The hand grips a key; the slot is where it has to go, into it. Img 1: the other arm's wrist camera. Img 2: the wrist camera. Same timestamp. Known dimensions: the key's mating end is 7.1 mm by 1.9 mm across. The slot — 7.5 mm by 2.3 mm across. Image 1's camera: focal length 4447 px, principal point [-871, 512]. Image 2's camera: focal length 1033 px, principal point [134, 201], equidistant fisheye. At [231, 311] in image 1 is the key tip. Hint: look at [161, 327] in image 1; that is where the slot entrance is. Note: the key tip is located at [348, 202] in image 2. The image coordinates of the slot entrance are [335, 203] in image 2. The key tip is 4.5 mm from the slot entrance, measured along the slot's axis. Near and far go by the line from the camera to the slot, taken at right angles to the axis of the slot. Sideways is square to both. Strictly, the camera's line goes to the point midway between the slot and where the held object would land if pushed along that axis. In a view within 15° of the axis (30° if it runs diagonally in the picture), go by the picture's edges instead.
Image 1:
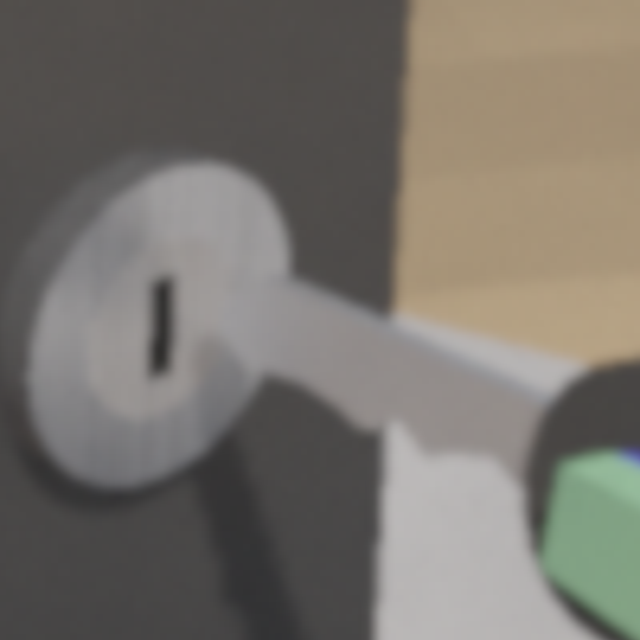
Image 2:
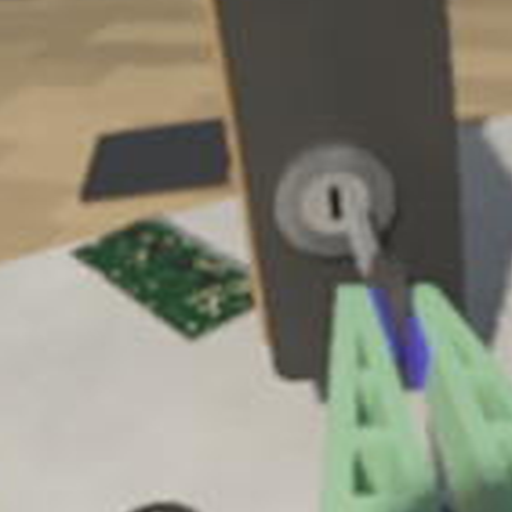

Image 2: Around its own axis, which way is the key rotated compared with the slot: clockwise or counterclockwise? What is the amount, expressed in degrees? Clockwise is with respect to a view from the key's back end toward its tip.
Clockwise, 10 degrees

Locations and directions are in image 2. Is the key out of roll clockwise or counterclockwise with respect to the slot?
Clockwise
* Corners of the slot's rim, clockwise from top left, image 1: [149, 281], [176, 272], [173, 372], [147, 382]
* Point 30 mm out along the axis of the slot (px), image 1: [495, 487]
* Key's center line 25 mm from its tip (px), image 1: [514, 442]
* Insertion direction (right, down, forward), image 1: [-0.51, -0.36, 0.78]
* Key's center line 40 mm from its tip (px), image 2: [389, 323]
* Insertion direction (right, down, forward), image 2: [0.02, -0.46, 0.89]
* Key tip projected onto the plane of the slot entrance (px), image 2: [344, 191]
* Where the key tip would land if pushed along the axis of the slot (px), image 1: [184, 289]

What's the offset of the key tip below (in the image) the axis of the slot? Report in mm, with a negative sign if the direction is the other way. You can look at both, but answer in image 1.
-2.9

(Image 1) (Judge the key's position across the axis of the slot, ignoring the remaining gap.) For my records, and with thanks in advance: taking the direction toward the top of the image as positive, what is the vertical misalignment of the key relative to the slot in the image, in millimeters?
+2.9 mm
